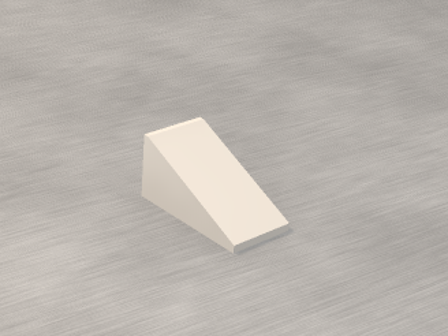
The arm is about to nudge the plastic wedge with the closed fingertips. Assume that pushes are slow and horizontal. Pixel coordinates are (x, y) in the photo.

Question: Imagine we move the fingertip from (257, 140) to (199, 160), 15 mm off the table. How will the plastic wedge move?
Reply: It slides, and turns counterclockwise by about 25° (seen from above).
